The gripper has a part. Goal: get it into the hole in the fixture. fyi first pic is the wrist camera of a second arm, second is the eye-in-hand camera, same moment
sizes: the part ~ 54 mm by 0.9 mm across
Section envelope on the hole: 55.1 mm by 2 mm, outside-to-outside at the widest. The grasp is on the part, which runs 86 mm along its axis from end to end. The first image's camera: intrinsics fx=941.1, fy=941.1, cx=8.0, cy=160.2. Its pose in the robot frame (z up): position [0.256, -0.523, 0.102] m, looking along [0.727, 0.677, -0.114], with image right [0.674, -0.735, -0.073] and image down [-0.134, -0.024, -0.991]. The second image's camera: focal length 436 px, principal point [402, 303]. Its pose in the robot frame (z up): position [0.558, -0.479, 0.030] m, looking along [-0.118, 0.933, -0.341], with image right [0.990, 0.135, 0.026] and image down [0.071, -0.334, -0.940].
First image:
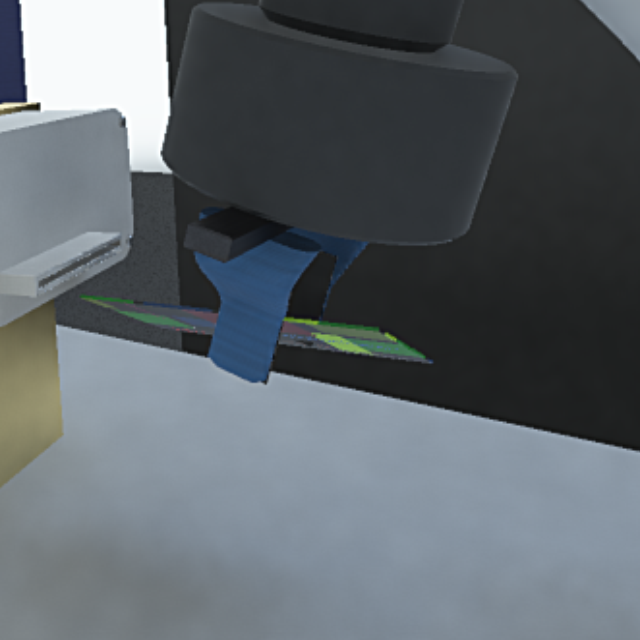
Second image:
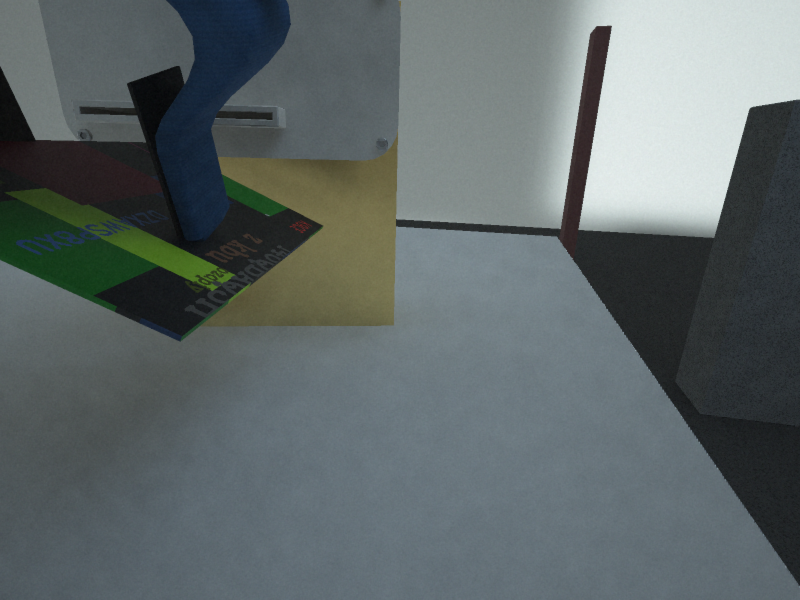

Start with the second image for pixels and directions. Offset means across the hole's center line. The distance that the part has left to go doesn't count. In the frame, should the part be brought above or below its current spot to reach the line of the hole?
Above

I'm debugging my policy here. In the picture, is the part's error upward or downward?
Downward

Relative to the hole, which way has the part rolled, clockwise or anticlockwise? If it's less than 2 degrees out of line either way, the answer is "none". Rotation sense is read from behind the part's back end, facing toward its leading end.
Clockwise

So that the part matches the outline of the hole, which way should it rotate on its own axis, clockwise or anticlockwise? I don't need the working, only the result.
Anticlockwise

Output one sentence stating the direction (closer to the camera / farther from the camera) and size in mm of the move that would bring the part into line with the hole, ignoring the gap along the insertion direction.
Move it 16.9 mm farther from the camera.

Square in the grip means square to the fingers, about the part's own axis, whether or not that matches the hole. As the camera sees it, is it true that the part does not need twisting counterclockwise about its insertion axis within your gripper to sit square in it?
No

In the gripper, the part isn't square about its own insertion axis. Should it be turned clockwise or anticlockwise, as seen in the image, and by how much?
anticlockwise, 25.5°

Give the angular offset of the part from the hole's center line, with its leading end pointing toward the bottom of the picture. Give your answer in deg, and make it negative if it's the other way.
+0.7

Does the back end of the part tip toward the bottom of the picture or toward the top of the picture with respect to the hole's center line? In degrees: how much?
Up, 0.7 degrees

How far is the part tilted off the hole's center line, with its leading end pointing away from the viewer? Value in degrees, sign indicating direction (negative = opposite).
-6.6

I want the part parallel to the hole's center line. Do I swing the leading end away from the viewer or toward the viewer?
Away
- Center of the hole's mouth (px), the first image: [83, 262]
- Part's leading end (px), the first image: [123, 312]
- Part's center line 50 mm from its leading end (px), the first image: [275, 331]
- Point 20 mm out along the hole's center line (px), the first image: [145, 265]
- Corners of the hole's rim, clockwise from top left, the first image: [39, 281], [119, 240], [120, 246], [40, 288]
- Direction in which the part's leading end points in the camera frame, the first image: [-0.79, -0.01, 0.61]
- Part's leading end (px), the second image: [243, 186]
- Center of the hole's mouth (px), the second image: [177, 113]
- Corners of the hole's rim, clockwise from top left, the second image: [80, 106], [270, 112], [270, 119], [81, 113]
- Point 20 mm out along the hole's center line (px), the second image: [144, 107]
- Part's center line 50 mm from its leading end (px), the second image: [146, 207]
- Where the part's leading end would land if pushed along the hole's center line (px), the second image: [246, 185]
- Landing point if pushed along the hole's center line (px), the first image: [112, 311]
